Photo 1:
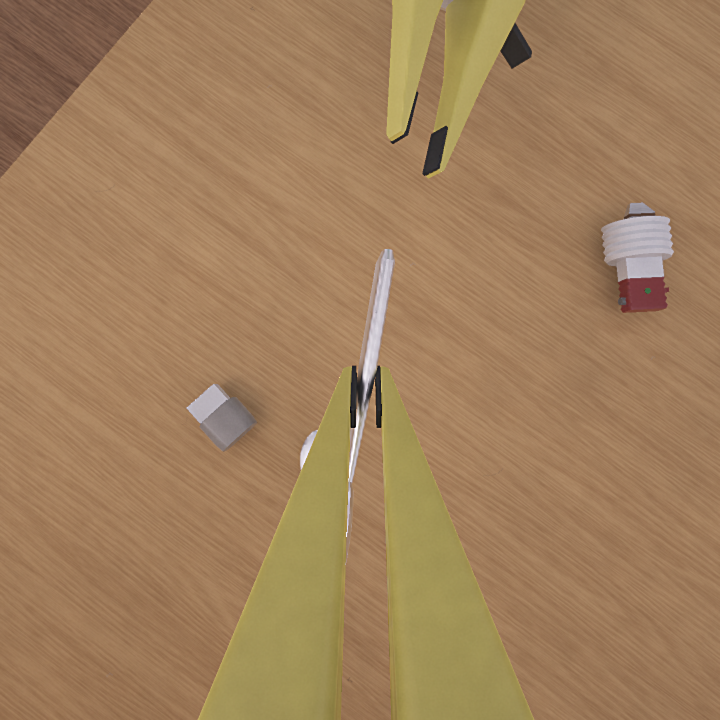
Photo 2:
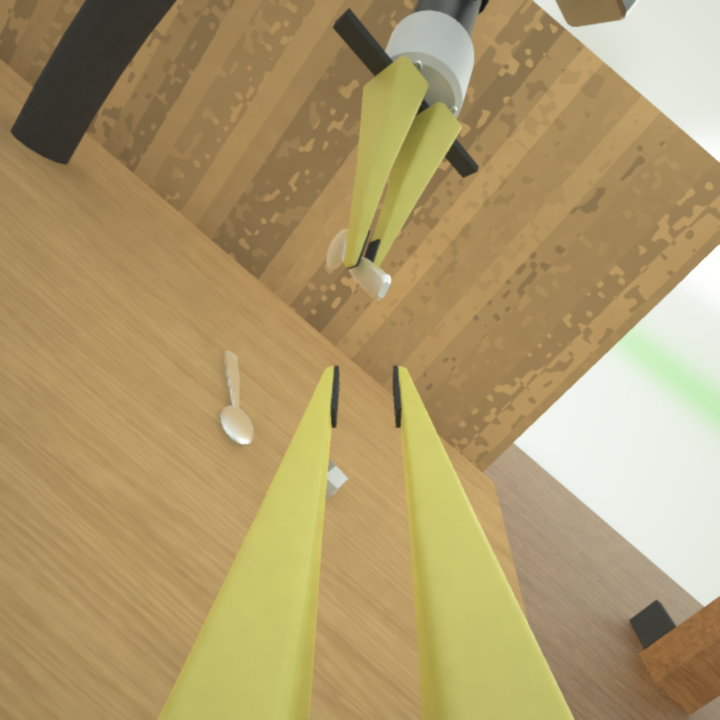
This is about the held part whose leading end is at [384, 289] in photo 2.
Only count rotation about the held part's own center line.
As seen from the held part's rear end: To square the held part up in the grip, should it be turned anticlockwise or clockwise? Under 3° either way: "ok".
anticlockwise
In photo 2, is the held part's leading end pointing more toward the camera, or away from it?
toward
